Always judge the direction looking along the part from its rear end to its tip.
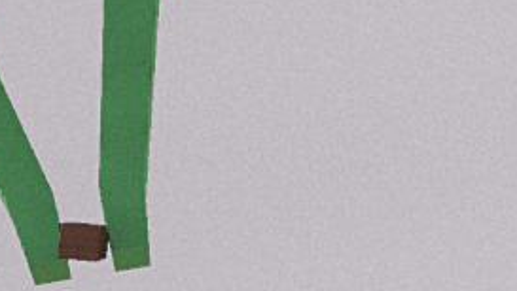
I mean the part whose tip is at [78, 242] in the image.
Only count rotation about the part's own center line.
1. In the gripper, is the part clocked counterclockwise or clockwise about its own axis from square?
Counterclockwise

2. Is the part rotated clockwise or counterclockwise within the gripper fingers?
Counterclockwise
